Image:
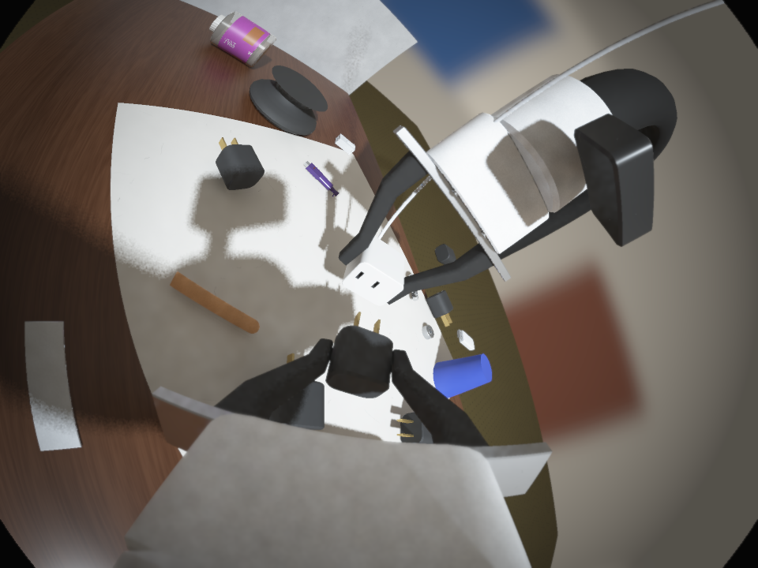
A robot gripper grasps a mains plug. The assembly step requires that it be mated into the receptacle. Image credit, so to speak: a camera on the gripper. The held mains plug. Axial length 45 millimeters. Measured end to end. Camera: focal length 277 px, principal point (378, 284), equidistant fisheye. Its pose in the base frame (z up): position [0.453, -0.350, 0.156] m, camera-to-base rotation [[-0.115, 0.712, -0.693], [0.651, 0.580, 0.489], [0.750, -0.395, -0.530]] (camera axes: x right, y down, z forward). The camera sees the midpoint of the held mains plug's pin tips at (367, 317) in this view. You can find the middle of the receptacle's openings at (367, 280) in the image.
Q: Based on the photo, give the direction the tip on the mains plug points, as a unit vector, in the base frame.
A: [-1.00, 0.01, -0.03]

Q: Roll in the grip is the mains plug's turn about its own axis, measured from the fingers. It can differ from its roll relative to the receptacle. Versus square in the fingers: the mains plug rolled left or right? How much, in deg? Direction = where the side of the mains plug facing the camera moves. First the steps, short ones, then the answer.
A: Across its tip, its midline runs from (357, 313) to (378, 322)
Square in the fingers, that would run from (356, 316) to (379, 319)
So it's rolled about 19° right
Answer: 19° right

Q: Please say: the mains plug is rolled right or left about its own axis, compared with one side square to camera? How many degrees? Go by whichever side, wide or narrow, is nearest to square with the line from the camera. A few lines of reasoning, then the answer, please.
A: Across its tip, its midline runs from (357, 313) to (378, 322)
Square to the camera, that would run from (356, 315) to (379, 319)
So it's rolled about 18° right
Answer: 18° right

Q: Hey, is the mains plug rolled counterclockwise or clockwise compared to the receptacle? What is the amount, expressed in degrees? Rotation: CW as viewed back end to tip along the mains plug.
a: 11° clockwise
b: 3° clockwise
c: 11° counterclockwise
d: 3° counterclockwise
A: c

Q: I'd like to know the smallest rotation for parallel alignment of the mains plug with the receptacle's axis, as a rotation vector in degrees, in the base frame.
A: [0, 1, 1]

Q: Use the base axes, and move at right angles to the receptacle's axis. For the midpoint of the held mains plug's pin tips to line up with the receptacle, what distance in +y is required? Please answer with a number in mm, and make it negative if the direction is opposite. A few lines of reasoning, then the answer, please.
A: Move right ≈ -4.3 mm, along [-0.01, 0.76, 0.65]
Move away from the camera ≈ -4.0 mm, along [0.01, 0.65, -0.76]
y: -4.3 × 0.76 + -4.0 × 0.65 = -5.9 mm
Answer: -5.9

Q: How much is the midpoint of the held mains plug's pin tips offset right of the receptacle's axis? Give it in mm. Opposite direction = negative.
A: 4.3

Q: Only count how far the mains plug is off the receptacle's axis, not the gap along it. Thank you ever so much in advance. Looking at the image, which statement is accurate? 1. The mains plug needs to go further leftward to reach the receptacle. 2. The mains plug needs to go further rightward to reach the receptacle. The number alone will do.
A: 1

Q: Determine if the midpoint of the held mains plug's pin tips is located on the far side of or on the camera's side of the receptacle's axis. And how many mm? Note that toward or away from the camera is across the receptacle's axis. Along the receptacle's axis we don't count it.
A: 4.0 mm to the far side

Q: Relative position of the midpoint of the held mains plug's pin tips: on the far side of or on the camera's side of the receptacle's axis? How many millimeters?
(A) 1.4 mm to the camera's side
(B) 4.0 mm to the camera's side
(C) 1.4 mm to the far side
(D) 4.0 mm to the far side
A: D

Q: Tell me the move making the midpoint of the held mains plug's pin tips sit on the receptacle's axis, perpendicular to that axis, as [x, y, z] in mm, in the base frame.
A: [0.0, -5.8, 0.2]

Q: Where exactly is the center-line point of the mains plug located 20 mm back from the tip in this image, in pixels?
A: (363, 345)

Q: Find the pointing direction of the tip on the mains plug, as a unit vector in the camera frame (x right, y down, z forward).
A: [0.10, -0.69, 0.71]

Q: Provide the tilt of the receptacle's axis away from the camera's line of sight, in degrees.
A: 45

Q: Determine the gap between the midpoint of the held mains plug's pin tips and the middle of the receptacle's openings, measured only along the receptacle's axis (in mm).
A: 27.3

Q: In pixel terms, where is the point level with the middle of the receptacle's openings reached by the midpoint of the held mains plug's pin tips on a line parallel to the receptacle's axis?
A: (373, 285)

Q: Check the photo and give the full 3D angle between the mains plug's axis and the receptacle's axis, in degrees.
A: 1

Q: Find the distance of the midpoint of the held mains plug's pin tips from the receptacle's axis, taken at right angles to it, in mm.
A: 5.9
